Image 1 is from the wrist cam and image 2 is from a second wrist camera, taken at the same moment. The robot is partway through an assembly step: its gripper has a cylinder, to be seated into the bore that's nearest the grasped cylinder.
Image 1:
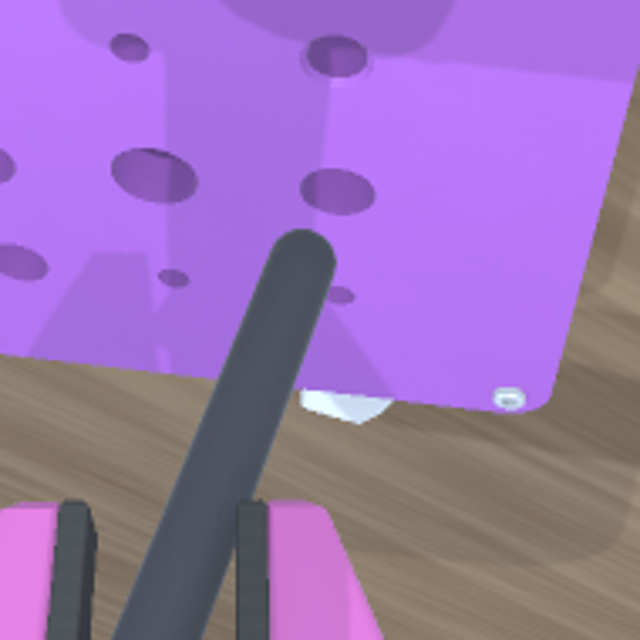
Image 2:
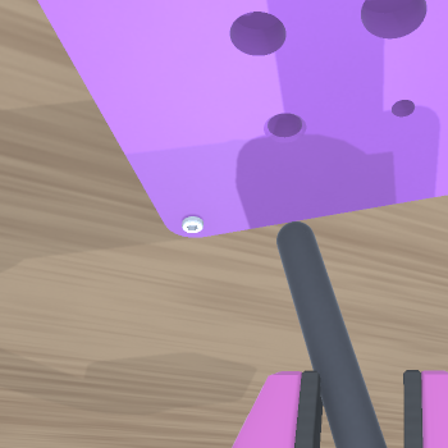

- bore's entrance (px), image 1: (336, 61)
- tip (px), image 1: (312, 236)
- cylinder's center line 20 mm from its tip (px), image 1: (237, 430)
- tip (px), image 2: (291, 226)
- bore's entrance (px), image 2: (285, 128)
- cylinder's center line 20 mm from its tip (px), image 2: (325, 333)
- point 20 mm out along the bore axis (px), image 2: (291, 215)
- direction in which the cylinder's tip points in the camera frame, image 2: [-0.33, -0.68, 0.65]
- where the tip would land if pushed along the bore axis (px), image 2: (284, 128)
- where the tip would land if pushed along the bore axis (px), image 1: (337, 62)
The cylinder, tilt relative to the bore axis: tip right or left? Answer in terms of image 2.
left
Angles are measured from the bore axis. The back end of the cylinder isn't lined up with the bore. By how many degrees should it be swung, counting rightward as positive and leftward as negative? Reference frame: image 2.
-11°
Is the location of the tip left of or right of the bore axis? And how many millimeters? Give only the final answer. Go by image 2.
left, 0.1 mm
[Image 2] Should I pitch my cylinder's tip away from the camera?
No.
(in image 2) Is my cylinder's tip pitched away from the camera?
Yes.
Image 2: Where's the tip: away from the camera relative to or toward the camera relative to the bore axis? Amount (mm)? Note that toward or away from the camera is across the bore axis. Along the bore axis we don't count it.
0.0 mm
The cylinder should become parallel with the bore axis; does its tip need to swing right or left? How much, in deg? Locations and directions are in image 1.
left, 11 degrees
